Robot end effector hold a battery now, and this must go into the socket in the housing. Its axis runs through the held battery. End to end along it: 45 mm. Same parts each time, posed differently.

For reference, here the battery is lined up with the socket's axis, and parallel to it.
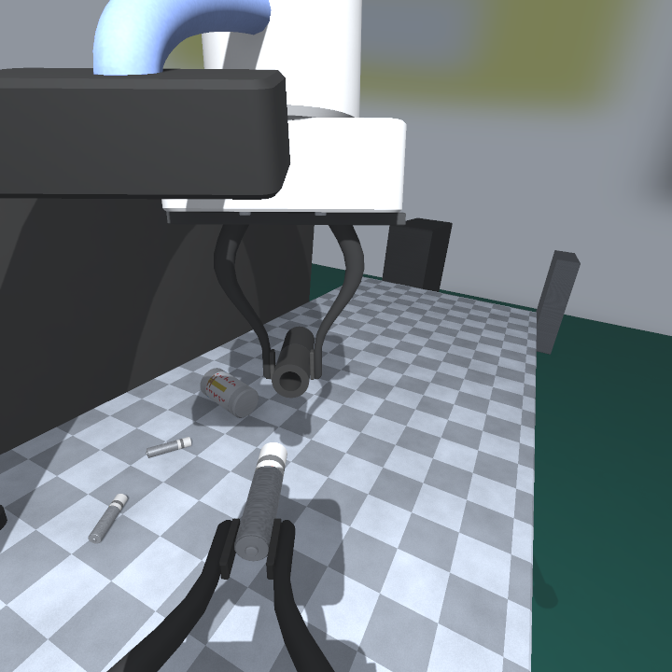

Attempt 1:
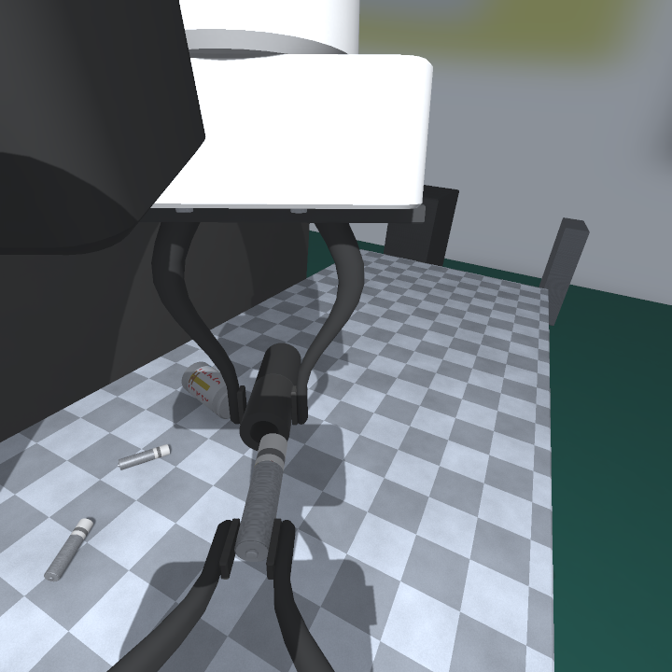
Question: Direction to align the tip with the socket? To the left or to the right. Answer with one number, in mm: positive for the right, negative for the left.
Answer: -4.6
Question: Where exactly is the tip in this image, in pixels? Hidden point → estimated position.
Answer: [274, 442]
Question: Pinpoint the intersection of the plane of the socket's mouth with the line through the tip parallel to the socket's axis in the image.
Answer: [276, 433]
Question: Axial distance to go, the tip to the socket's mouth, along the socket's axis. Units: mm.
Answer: 5.8 mm

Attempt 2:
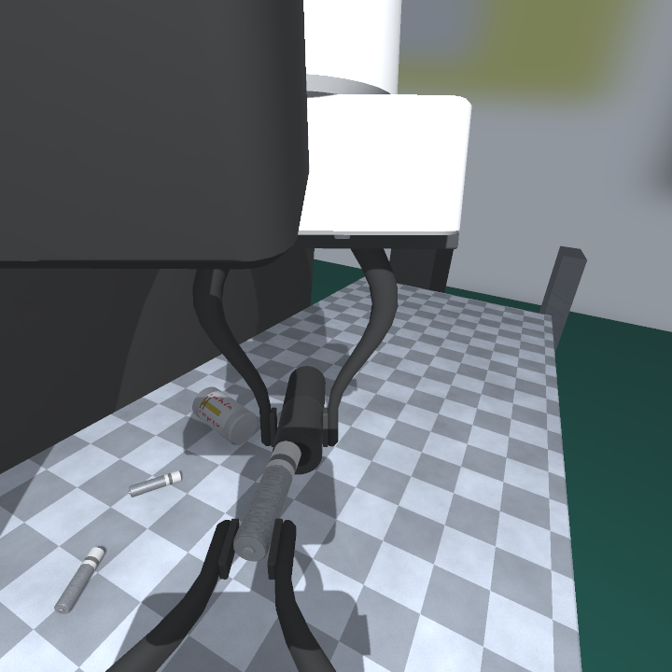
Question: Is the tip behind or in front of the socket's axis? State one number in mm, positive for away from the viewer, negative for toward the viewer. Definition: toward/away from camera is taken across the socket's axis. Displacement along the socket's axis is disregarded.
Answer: -3.3
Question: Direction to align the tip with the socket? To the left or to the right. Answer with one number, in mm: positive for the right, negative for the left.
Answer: 3.8
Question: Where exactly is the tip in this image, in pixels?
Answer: [288, 451]
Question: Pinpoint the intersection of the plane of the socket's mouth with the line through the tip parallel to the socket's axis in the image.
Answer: [288, 446]
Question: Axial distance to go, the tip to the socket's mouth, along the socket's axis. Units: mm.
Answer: 3.2 mm

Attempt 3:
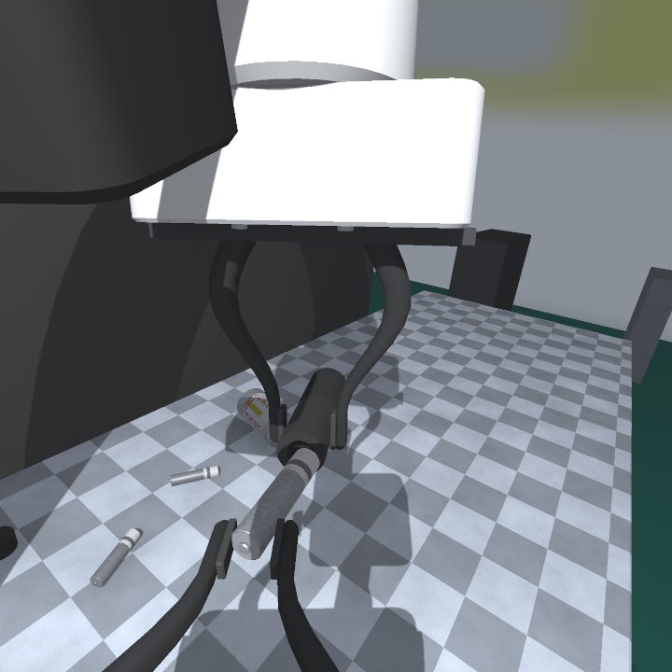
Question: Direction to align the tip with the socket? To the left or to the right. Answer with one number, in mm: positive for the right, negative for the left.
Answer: -3.3
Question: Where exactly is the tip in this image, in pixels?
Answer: [307, 459]
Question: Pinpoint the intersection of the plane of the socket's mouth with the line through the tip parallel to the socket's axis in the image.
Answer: [308, 456]
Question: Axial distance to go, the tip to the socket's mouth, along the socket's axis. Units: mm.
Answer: 2.0 mm

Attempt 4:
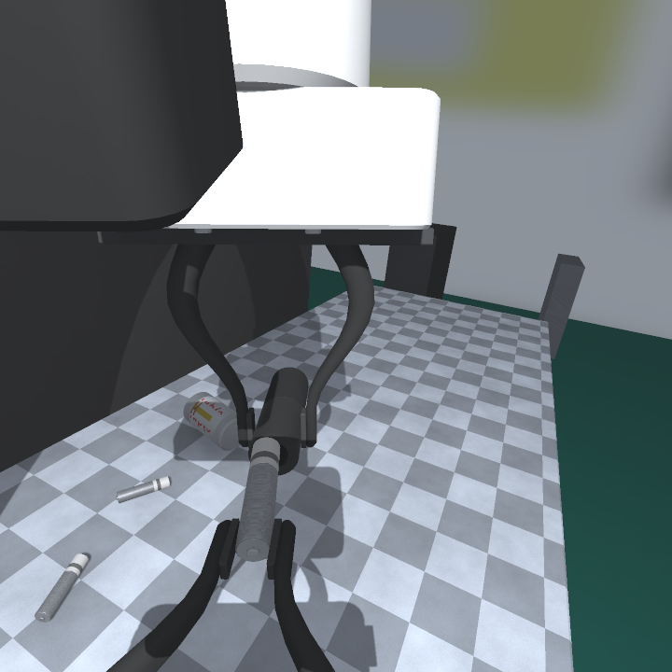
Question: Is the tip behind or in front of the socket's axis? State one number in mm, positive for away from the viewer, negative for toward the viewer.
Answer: -3.4
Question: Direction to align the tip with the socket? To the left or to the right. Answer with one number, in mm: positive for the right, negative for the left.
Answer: 3.3
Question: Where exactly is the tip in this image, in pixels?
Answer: [266, 447]
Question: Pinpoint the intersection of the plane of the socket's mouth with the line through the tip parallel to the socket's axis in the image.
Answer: [266, 446]
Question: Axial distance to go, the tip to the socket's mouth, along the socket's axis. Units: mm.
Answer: 0.7 mm

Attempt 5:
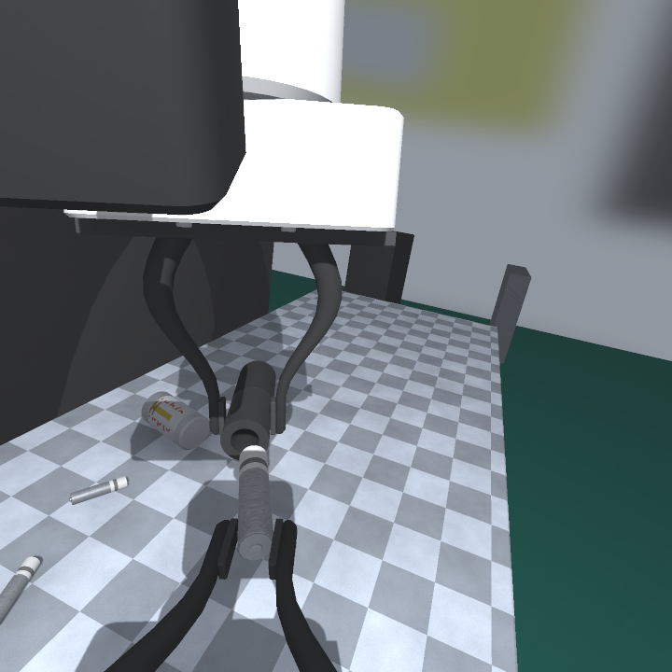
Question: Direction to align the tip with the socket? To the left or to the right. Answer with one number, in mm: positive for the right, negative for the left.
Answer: -4.4
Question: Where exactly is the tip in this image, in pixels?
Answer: [253, 456]
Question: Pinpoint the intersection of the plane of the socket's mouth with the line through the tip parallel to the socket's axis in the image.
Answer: [255, 440]
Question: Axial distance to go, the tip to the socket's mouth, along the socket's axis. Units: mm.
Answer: 10.7 mm

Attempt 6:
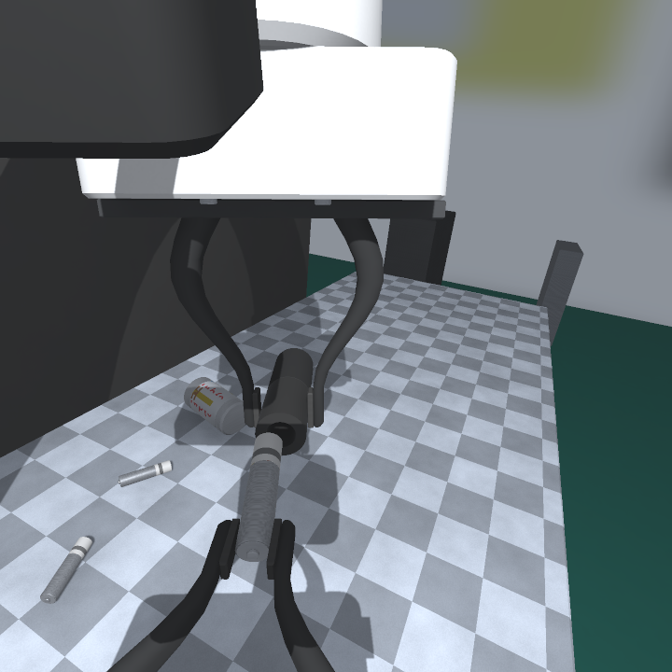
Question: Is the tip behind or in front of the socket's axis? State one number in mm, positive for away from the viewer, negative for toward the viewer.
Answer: 2.9
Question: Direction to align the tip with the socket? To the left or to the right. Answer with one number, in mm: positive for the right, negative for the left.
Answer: 3.9
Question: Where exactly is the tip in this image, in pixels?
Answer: [268, 442]
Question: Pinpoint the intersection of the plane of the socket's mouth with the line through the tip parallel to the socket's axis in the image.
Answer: [269, 438]
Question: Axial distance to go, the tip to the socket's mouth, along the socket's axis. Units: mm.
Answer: 2.1 mm

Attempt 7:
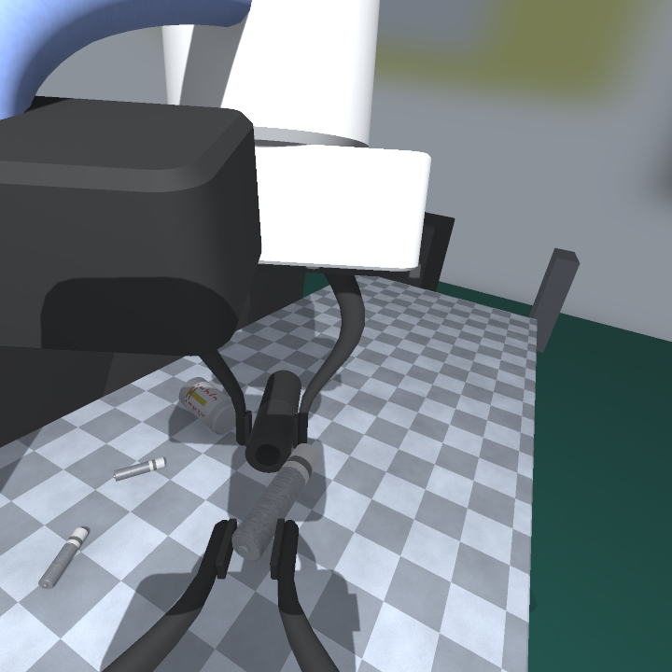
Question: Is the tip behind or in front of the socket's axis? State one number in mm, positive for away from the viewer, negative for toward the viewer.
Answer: -18.2
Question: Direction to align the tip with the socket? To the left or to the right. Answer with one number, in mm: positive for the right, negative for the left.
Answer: -16.2
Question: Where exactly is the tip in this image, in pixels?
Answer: [308, 454]
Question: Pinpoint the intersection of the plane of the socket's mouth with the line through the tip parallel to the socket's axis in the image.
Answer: [310, 427]
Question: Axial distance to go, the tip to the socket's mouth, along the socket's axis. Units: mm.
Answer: 17.4 mm
